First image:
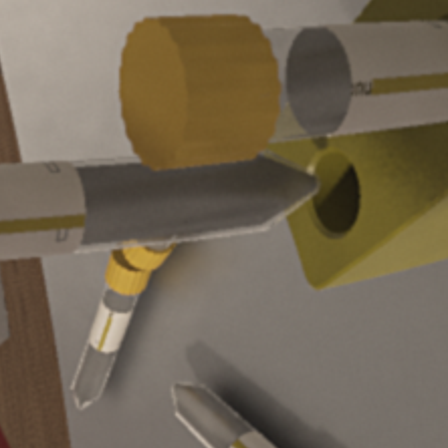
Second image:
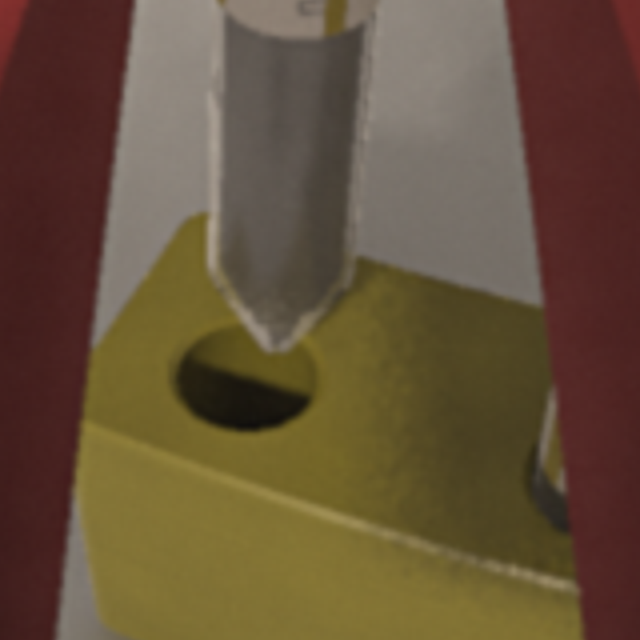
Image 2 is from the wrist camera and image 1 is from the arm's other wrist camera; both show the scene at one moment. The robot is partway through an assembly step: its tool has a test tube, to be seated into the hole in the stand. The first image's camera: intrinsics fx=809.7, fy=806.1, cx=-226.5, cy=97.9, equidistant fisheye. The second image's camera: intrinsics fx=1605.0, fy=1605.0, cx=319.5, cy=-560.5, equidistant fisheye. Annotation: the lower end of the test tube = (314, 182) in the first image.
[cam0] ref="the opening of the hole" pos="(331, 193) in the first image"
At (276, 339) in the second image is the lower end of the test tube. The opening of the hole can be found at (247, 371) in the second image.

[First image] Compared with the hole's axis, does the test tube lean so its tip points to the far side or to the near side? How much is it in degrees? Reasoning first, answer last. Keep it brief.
If it were straight, the test tube would be seen about 52° from end-on
It's seen about 50° from end-on
Its rear end leans 52 - 50 = 2° to the near side, so its tip points to the far side
Answer: 2° to the far side

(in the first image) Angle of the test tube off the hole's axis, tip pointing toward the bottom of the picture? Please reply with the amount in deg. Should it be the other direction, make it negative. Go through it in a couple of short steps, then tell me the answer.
Tip at (314, 182)
50 mm back along its center line: (89, 205)
If it were straight, that would be at (87, 212)
The difference has a component of 7.1 px toward the top of the picture
At about 5.86 px/mm, that's 7.1 / 5.86 = 1.2 mm
Its rear end leans asin(1.2 / 50) = 1° that way, so its tip points toward the bottom of the picture
Answer: 1

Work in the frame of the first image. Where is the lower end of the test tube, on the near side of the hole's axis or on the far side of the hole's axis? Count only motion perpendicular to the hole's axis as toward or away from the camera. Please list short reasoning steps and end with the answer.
The first image: tip at (314, 182), hole at (331, 193)
The second image: tip at (276, 339), hole at (247, 371)
Let g be the gap along the axis, d the offset away from the first image's camera, and s the offset downward in the first image
s ≈ -2.5 mm
In the first image it looks 3.3 mm out along the axis: 0.77 g + 0.64 d + 0.01 s = 3.3
In the second image it looks 3.4 mm across the axis (right is positive): -0.67 d - 0.74 s = 3.4
Solving: g = 6.2 mm, d = -2.3 mm
Answer: near side

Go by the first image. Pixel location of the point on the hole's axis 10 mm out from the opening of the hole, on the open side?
(294, 199)

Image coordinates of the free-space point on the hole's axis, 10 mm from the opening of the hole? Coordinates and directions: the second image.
(246, 320)

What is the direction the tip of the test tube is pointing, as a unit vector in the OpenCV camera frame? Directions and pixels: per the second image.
[-0.05, 0.94, 0.34]

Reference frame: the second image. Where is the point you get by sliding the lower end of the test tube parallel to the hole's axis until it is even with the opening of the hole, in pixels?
(276, 370)

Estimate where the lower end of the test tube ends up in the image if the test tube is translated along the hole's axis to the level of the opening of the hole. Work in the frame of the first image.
(336, 179)
